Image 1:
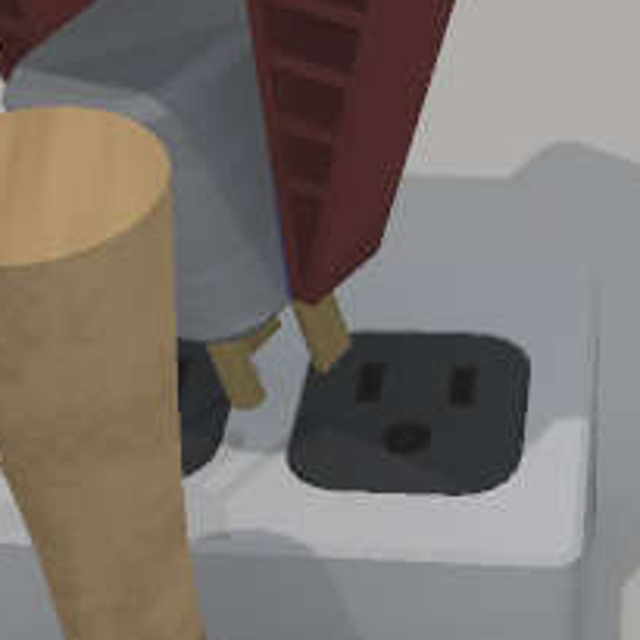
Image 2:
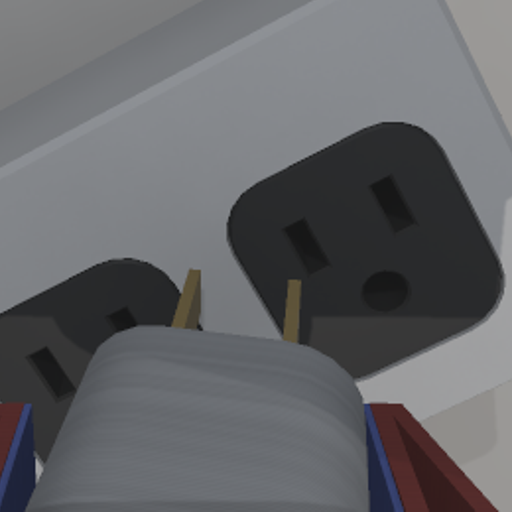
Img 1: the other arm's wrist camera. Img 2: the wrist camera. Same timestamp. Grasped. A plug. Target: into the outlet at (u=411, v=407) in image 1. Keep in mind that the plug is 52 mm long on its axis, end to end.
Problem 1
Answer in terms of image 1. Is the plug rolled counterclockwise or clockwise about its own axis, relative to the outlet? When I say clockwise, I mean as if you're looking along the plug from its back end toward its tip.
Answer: Clockwise
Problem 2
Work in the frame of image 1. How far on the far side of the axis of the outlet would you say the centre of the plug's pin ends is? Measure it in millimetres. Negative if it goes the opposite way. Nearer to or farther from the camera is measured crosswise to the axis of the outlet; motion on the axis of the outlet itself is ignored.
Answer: 5.2
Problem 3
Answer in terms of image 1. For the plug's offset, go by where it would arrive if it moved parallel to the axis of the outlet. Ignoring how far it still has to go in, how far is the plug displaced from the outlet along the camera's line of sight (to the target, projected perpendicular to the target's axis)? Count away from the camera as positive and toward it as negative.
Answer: +5.2 mm
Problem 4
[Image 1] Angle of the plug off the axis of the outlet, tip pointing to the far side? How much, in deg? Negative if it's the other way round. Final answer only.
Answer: -2.3
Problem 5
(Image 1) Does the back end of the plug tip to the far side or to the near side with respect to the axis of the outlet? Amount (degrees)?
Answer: 2.3° to the far side
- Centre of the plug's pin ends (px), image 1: [276, 373]
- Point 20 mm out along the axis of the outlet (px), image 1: [402, 287]
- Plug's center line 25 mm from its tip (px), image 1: [215, 221]
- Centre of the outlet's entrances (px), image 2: [366, 258]
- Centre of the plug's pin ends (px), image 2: [244, 326]
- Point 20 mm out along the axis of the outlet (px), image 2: [408, 354]
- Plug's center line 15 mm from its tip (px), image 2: [228, 417]
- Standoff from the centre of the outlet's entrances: 4.0 mm
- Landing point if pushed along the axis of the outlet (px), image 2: [242, 309]
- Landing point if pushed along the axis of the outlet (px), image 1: [279, 396]
